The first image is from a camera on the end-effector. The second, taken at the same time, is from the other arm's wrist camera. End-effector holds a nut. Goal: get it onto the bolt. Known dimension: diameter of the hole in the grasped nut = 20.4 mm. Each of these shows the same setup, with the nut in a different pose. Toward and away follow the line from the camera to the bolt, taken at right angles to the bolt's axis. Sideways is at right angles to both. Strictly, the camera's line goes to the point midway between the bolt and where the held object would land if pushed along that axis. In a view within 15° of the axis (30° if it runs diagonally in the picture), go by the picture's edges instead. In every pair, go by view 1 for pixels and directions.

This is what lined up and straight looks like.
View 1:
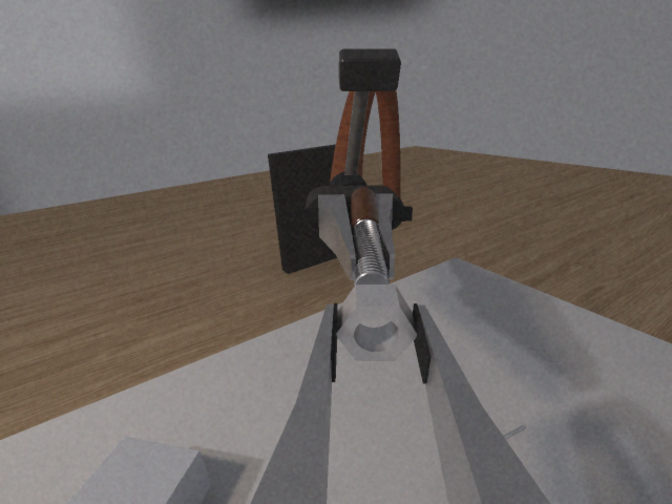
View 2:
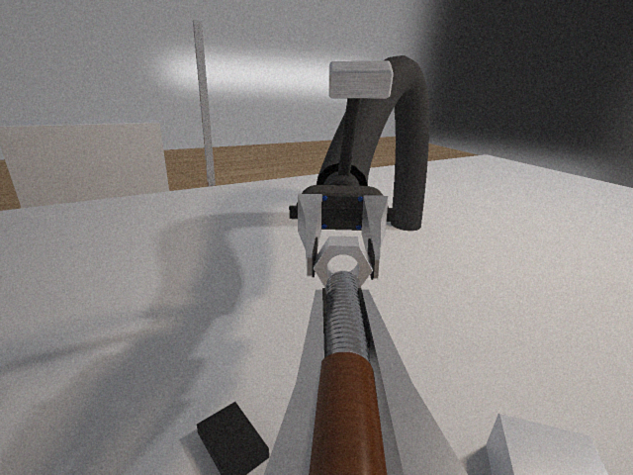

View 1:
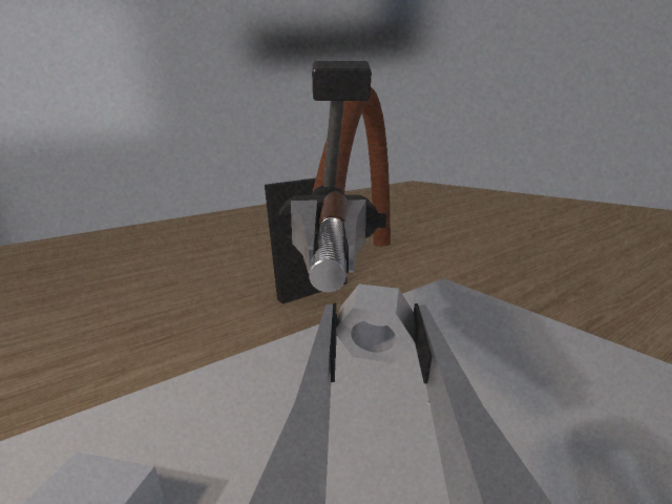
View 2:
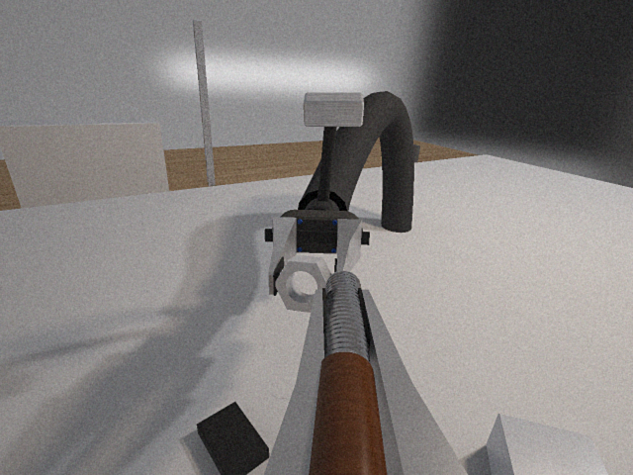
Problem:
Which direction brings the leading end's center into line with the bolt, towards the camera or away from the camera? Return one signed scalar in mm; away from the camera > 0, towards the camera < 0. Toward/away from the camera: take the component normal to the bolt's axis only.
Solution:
-11.1
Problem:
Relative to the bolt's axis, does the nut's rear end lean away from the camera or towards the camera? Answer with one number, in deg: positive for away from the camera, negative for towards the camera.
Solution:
10
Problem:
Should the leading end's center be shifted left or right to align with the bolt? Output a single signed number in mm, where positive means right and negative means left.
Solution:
-25.1

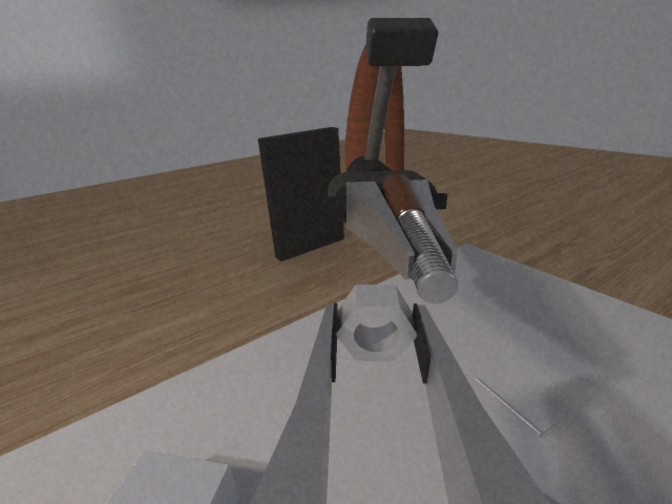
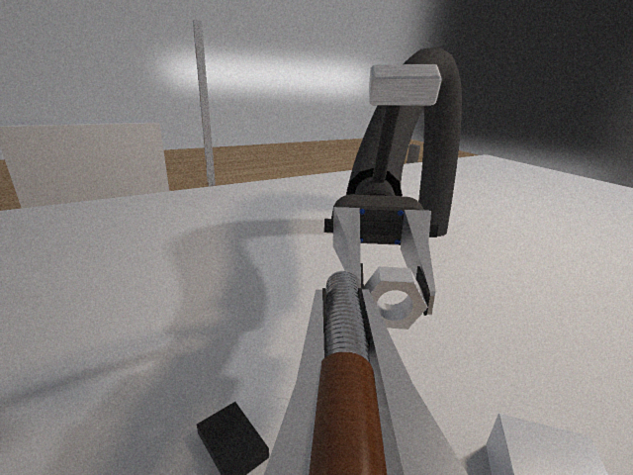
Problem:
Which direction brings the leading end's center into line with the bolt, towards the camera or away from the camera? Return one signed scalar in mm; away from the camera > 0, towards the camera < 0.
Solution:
-3.3
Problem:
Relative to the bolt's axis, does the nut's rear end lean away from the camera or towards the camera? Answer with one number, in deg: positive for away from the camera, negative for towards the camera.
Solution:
-3
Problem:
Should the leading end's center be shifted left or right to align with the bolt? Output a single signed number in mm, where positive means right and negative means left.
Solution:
32.2

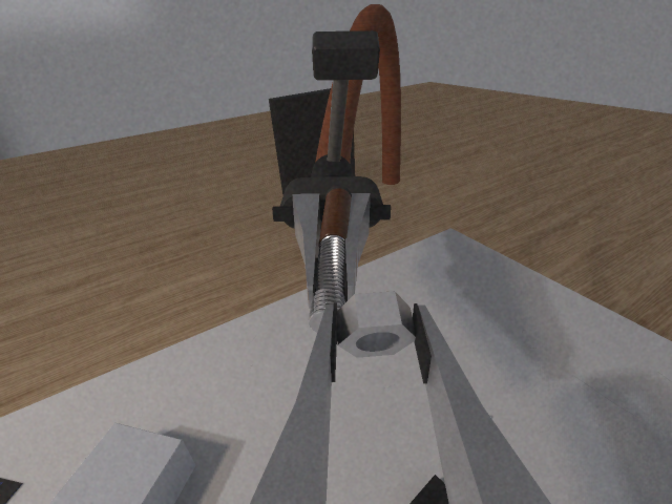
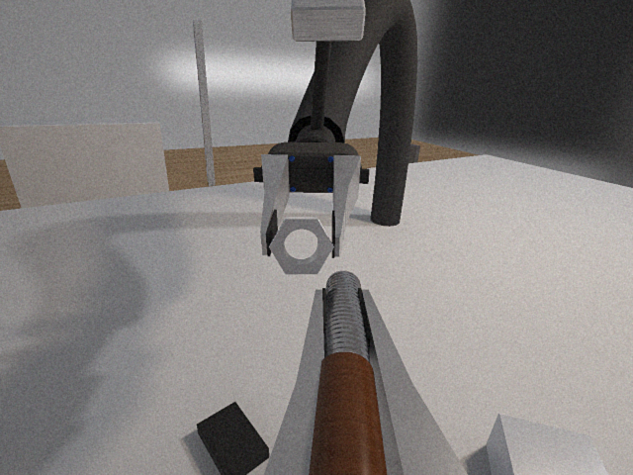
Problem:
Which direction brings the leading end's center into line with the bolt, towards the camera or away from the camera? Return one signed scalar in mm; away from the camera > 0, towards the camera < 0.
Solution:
20.4
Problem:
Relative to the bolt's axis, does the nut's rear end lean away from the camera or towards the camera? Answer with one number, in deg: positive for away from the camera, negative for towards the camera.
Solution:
13
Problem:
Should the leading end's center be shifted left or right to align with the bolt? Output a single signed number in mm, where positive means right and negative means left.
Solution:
-23.5

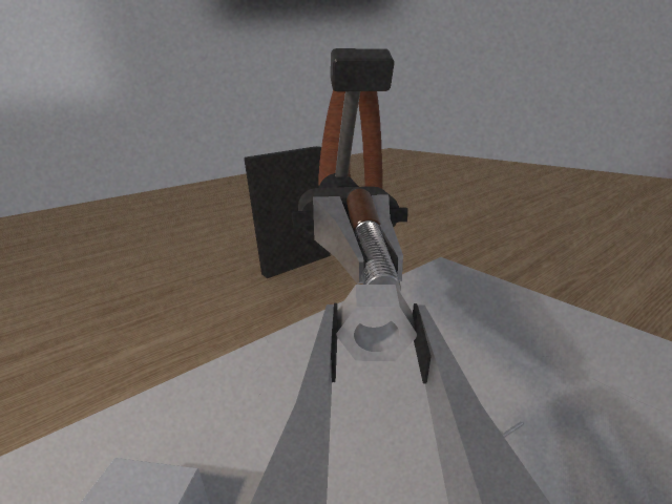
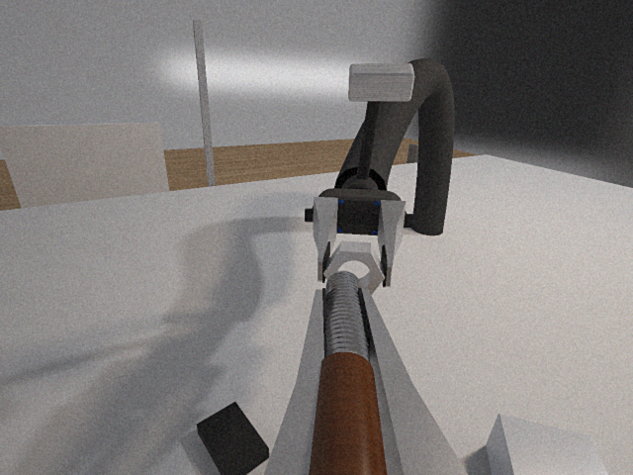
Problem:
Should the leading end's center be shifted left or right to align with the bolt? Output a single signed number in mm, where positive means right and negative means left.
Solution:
6.8

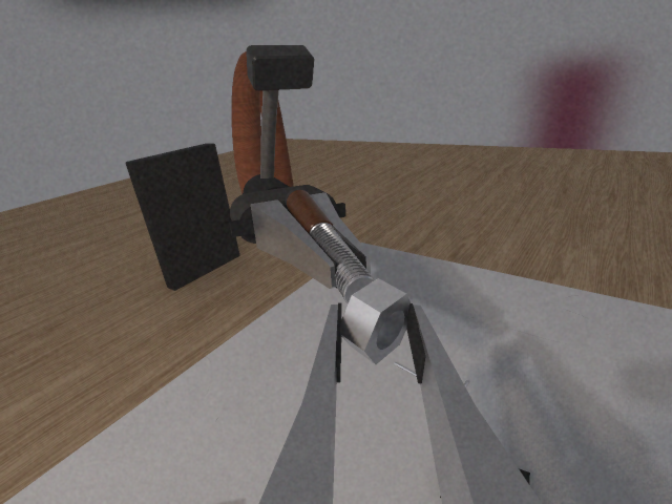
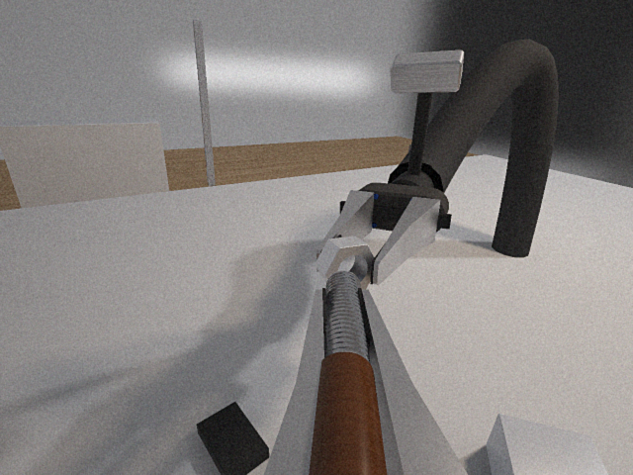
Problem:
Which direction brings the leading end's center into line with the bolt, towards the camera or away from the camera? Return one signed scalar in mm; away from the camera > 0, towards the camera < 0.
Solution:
3.7
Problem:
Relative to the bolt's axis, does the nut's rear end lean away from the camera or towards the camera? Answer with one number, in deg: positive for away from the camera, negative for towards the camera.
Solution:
14
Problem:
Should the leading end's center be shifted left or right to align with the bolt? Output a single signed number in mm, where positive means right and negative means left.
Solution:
4.7
